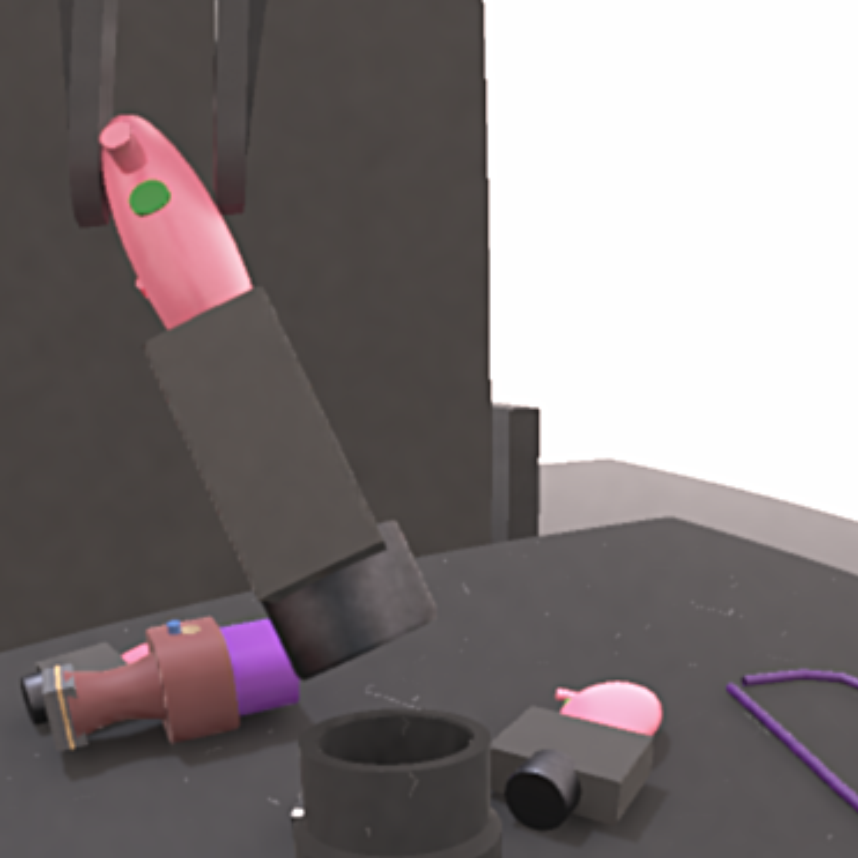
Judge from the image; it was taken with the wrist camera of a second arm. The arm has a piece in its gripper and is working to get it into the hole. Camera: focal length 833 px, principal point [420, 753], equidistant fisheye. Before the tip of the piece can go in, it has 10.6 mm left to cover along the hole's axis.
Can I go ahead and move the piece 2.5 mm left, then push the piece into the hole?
Not yet. That move goes the wrong way. Tilt the piece's rear end 23° right and 11° closer to the camera, pivoting on its leading end. Move the piece 2.5 mm right. Then slide it straight in.
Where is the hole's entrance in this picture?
[394, 736]
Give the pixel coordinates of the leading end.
[369, 649]
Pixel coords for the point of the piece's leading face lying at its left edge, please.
[303, 681]
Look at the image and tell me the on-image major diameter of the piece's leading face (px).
148
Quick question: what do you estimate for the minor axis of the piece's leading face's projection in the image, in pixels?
3
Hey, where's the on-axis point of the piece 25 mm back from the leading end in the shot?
[278, 455]
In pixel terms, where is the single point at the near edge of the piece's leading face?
[363, 654]
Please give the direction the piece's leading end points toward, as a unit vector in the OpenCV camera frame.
[0.42, 0.89, 0.16]
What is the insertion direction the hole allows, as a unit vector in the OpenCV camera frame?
[0.02, 0.94, 0.34]
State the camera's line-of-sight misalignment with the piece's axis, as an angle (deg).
89
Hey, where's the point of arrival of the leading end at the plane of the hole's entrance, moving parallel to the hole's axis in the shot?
[373, 737]
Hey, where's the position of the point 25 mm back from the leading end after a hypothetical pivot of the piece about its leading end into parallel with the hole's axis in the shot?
[362, 428]
